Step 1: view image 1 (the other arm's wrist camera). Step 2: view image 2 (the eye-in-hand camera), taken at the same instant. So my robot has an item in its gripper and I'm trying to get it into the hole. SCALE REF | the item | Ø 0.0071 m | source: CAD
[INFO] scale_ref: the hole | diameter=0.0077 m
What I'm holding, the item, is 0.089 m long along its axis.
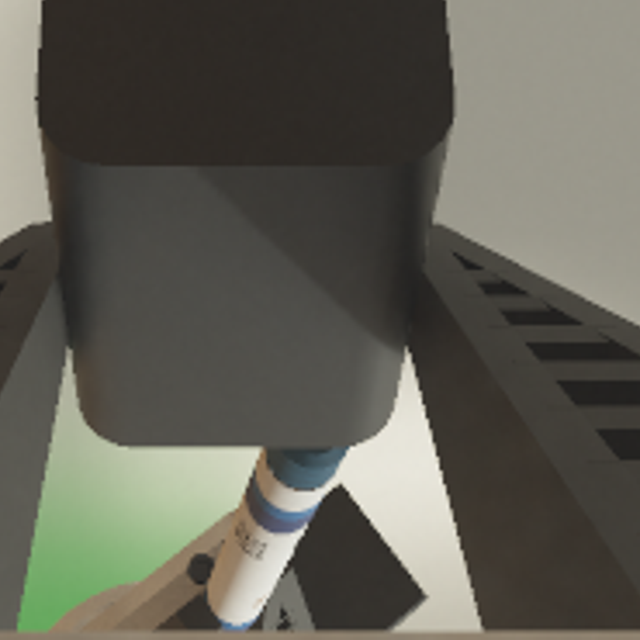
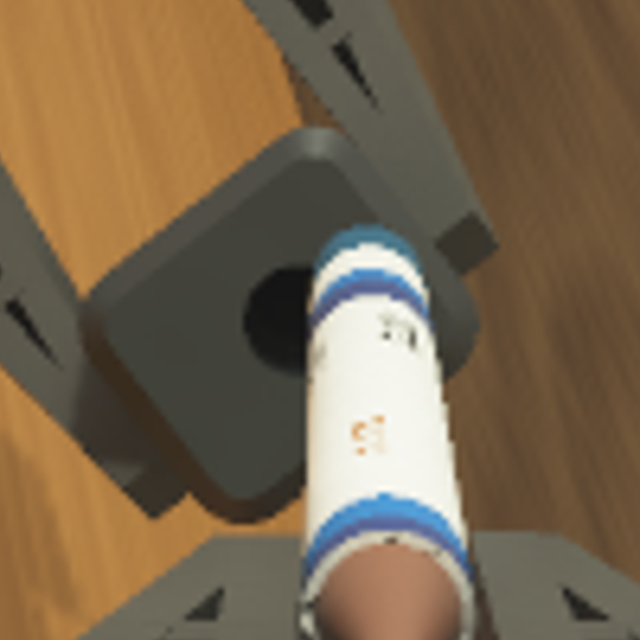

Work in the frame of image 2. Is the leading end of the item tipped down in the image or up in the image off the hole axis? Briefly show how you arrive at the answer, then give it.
Leading end at [367, 279]
50 mm back along its center line: [378, 458]
If it were straight, that would be at [385, 327]
The difference has a component of 131.6 px down in the image
At about 20.87 px/mm, that's 131.6 / 20.87 = 6.3 mm
Its tail end leans asin(6.3 / 50) = 7° that way, so its leading end points up in the image
Answer: Up

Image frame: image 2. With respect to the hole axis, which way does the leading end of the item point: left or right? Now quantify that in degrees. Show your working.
Leading end at [367, 279]
50 mm back along its center line: [378, 458]
If it were straight, that would be at [385, 327]
The difference has a component of 6.5 px left
At about 20.49 px/mm, that's 6.5 / 20.49 = 0.3 mm
Its tail end leans asin(0.3 / 50) = 0° that way
Answer: 0 deg

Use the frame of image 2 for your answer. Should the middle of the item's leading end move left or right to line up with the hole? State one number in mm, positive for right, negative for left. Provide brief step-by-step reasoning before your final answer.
Leading end at [367, 279], hole at [298, 320]
Gap along the axis ≈ 21.3 mm
Pushed straight in, it lands at [362, 264]
Its miss has a component of 63.3 px right
Scale that way ≈ 14.3 px/mm
Offset = 63.3 / 14.3 = 4.4 mm
Answer: -4.4

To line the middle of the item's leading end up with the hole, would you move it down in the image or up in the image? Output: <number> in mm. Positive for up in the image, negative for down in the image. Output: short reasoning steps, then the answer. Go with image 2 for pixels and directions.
Leading end at [367, 279], hole at [298, 320]
Gap along the axis ≈ 21.3 mm
Pushed straight in, it lands at [362, 264]
Its miss has a component of 56.2 px up in the image
Scale that way ≈ 14.51 px/mm
Offset = 56.2 / 14.51 = 3.9 mm
Answer: -3.9
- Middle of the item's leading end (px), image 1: [315, 424]
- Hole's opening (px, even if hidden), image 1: [252, 317]
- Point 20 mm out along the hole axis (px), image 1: [248, 414]
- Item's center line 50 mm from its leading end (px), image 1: [255, 551]
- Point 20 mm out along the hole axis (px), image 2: [297, 339]
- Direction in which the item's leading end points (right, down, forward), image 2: [0.01, 0.00, 1.00]
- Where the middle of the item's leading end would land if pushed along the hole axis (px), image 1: [327, 321]
